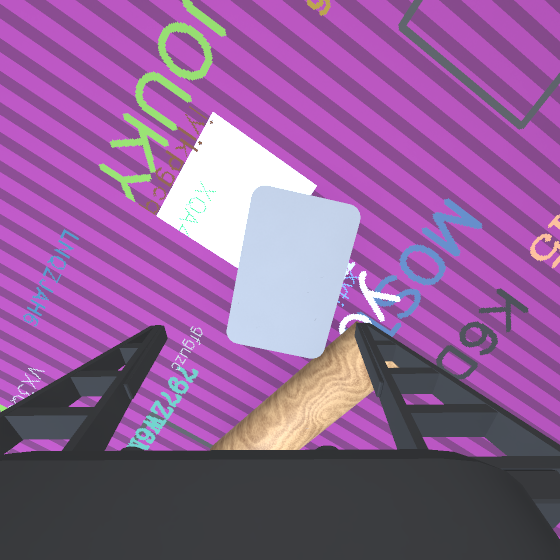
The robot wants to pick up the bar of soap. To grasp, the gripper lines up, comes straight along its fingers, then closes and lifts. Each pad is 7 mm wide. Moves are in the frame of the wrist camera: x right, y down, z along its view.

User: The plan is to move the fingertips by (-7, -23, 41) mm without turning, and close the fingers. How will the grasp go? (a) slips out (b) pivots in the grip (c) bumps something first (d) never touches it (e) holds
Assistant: c
